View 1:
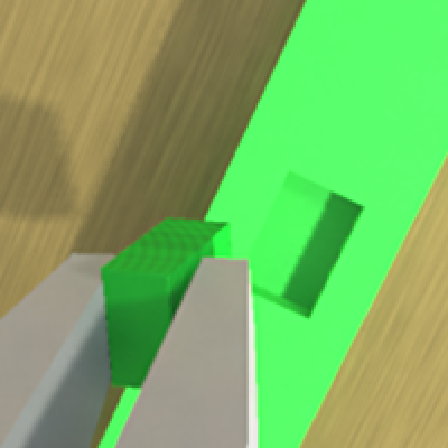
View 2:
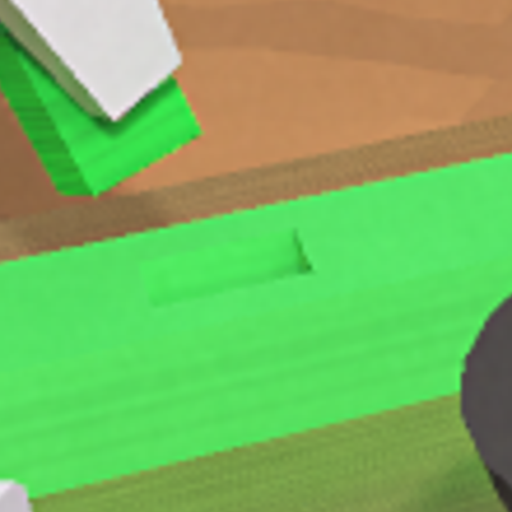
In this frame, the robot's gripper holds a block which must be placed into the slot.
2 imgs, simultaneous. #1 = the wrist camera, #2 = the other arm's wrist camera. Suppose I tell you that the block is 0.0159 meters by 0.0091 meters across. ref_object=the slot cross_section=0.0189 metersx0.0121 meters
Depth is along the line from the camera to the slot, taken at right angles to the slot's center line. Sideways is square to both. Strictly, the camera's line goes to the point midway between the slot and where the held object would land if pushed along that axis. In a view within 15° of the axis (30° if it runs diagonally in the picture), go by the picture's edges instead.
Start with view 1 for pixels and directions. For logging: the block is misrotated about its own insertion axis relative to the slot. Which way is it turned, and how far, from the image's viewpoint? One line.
counterclockwise 26 degrees

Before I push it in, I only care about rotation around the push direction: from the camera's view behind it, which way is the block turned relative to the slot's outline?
Counterclockwise

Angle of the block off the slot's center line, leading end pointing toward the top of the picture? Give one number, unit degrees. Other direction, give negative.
7

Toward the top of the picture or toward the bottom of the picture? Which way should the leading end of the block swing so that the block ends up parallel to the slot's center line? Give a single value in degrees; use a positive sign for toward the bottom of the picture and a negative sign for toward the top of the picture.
7

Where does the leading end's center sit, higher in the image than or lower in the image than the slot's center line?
lower

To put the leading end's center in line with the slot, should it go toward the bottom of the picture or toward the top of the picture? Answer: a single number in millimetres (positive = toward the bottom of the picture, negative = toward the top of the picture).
-1
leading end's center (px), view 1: (203, 274)
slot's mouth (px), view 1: (299, 246)
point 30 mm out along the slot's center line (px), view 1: (287, 301)
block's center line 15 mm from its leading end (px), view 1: (157, 315)
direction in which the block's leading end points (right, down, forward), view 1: [0.23, -0.36, 0.90]
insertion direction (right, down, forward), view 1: [-0.04, -0.26, 0.96]
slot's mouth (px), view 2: (225, 267)
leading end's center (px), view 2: (132, 165)
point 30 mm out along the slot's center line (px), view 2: (168, 31)
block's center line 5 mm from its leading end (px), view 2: (112, 127)
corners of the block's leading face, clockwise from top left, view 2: (60, 195), (167, 133), (203, 134), (95, 198)
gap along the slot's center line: 10 mm
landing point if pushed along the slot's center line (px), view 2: (152, 242)
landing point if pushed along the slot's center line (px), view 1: (211, 256)

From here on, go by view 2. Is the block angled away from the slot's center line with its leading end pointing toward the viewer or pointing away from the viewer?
toward

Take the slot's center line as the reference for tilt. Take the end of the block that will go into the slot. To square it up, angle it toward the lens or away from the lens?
Away from the lens

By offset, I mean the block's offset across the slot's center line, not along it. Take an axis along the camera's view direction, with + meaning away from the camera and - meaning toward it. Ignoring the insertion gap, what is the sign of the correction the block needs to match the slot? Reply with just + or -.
-

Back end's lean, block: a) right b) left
b
